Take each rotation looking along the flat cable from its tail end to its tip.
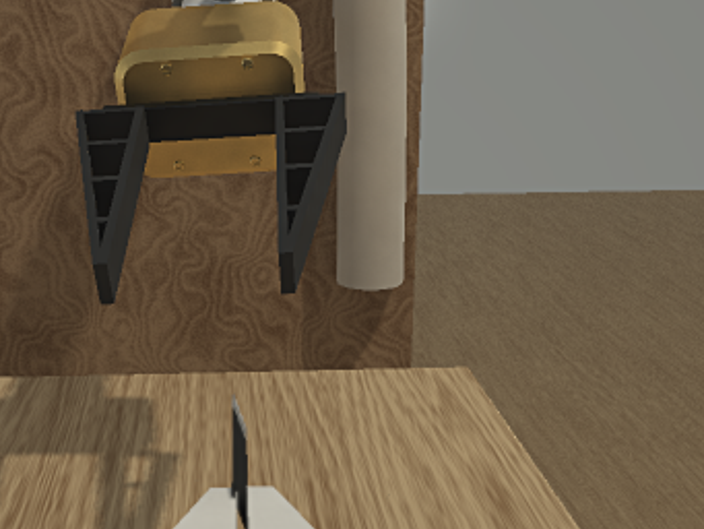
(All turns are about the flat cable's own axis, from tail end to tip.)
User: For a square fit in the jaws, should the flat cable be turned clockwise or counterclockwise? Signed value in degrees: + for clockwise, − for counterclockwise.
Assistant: 18.7
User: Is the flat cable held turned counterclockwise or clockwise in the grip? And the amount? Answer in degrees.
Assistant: counterclockwise, 18.7°
